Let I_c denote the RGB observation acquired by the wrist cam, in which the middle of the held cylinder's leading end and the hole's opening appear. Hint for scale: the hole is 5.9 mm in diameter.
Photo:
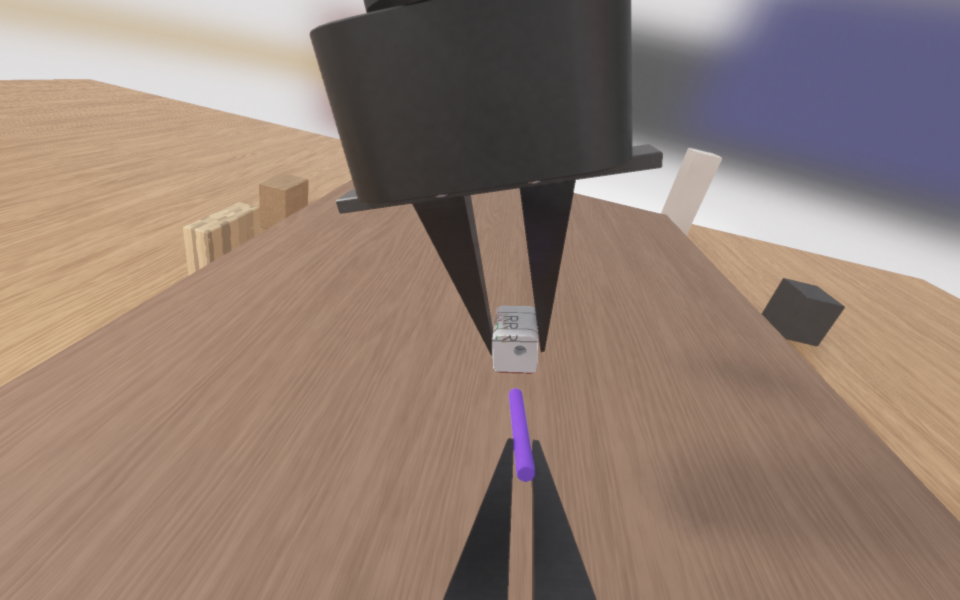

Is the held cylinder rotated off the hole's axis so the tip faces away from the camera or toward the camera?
away
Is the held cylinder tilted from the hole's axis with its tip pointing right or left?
left
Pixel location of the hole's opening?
[520, 350]
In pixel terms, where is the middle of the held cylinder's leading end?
[515, 394]
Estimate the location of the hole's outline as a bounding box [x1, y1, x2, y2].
[513, 345, 526, 356]
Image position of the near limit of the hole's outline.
[520, 345]
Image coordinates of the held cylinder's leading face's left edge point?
[508, 394]
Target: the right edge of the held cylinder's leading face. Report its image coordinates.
[522, 394]
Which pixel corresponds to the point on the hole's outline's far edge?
[519, 356]
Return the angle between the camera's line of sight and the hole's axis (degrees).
36°
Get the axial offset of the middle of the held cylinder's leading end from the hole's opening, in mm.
29.2 mm
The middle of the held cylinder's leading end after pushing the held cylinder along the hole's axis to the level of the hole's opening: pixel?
[517, 350]
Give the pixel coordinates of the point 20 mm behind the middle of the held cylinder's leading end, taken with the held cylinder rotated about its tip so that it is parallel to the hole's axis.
[514, 432]
